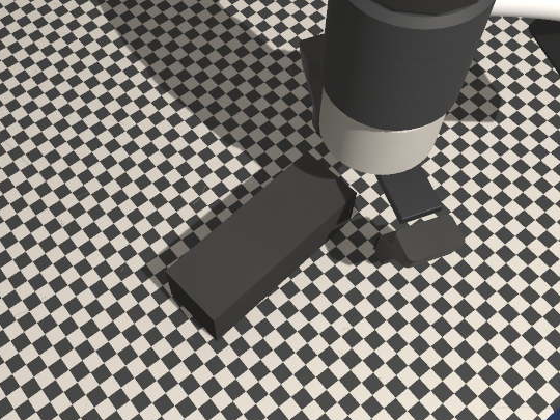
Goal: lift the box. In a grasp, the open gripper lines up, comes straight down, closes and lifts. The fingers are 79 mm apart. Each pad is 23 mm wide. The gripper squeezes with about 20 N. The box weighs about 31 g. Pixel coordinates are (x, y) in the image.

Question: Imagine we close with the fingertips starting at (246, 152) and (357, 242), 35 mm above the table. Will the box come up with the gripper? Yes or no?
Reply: No
